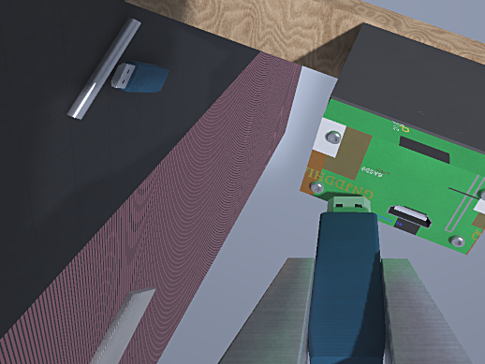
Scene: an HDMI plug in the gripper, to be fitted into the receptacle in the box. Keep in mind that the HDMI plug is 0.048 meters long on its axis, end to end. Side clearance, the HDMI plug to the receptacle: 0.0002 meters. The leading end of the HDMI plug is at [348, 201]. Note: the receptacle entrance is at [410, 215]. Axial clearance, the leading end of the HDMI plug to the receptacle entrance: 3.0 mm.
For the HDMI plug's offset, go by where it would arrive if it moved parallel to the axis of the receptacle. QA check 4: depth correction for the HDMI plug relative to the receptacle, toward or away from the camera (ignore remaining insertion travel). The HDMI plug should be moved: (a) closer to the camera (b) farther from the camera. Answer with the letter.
b

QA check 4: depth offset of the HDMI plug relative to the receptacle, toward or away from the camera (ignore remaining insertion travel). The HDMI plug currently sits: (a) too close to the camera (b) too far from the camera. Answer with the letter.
a

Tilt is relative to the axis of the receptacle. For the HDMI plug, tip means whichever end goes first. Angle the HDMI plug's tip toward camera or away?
toward

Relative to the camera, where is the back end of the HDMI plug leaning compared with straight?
Toward the camera

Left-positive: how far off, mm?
20.7 mm

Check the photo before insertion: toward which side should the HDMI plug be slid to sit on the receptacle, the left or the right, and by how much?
The right, 20.7 mm

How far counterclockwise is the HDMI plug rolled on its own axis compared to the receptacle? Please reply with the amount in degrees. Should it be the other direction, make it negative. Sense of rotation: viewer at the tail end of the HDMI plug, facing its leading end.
16

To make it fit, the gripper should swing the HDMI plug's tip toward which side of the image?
Right

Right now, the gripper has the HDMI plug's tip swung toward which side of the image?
Left

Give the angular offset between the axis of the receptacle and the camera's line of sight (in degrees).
50°

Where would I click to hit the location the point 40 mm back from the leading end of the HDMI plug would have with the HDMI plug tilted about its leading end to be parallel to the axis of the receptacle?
[312, 339]

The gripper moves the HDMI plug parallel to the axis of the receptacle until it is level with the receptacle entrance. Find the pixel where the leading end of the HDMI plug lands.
[350, 194]
